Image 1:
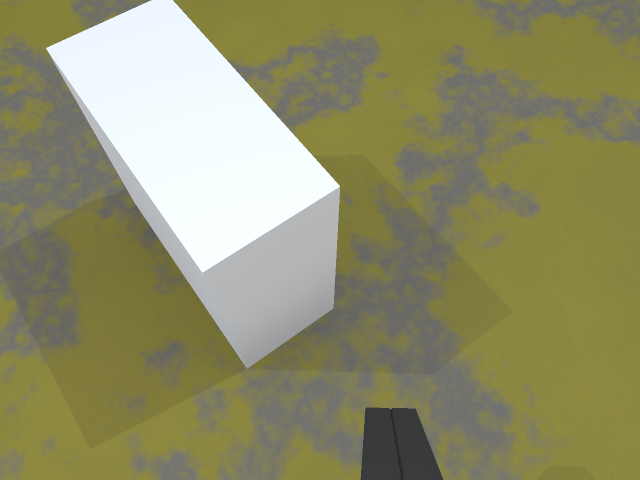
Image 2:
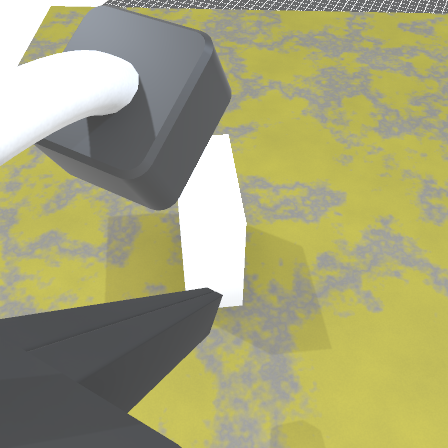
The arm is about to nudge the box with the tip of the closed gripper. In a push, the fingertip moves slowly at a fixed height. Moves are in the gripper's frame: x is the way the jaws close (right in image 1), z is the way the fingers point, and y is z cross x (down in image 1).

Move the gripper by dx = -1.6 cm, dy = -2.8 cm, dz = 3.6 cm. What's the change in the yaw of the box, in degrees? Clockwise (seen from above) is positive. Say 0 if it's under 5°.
-8

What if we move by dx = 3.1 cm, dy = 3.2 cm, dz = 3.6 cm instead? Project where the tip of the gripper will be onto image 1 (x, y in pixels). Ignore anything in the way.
[490, 433]

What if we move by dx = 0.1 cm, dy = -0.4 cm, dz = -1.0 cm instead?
[404, 479]

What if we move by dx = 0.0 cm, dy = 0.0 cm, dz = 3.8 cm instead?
[369, 315]

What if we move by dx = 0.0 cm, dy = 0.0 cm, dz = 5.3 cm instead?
[365, 281]

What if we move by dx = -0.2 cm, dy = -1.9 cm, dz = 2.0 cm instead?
[369, 280]

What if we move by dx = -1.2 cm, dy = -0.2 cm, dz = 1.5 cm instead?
[313, 371]
